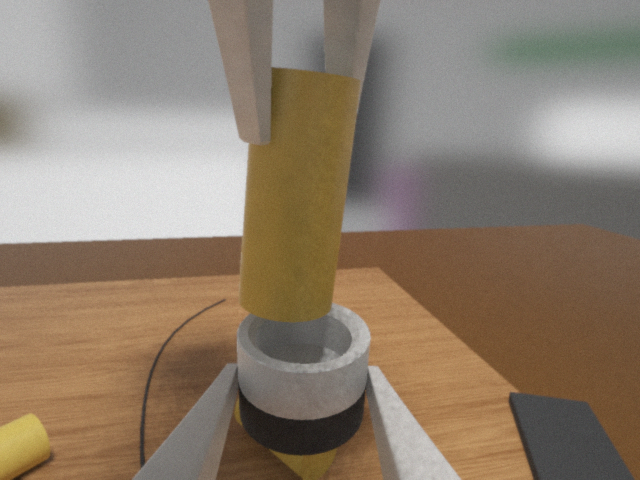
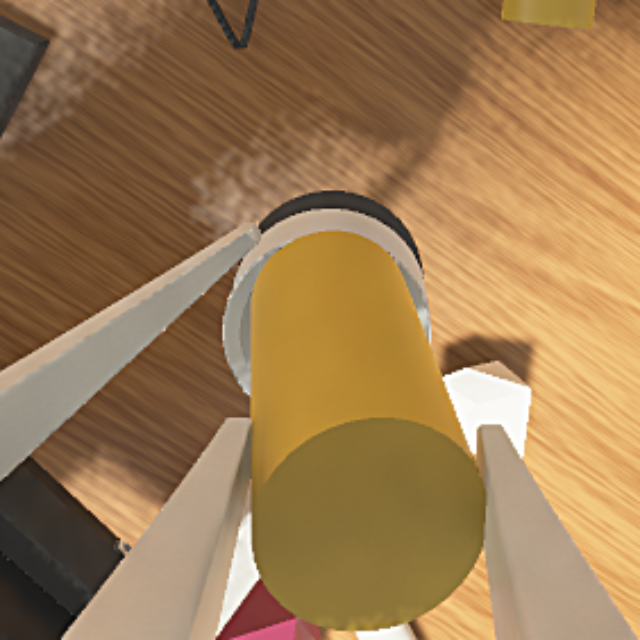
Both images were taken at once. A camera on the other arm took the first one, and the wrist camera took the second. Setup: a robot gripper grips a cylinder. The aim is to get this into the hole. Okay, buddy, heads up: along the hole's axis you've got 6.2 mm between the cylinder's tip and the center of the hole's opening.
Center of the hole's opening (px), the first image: (304, 329)
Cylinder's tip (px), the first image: (285, 300)
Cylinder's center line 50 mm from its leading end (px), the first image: (302, 128)
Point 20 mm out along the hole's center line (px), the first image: (305, 266)
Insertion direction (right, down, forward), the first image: [-0.04, 0.94, 0.35]
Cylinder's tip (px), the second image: (329, 305)
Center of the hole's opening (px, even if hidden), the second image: (327, 333)
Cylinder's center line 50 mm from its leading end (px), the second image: (359, 462)
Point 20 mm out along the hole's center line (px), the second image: (323, 386)
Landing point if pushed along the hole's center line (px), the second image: (330, 291)
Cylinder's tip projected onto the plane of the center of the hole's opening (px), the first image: (285, 318)
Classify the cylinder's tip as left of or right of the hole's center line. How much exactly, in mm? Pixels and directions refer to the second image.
0.0 mm
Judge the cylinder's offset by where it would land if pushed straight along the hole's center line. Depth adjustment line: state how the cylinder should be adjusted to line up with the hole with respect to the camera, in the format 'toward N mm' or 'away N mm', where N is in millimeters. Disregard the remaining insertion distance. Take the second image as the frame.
away 8.3 mm
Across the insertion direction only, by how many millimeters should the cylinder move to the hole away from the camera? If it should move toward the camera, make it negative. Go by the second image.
+8.3 mm
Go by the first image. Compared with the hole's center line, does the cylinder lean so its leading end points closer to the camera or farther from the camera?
Closer
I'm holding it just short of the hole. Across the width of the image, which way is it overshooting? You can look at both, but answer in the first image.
To the left.
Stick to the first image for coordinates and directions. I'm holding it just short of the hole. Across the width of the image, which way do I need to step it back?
To the right.
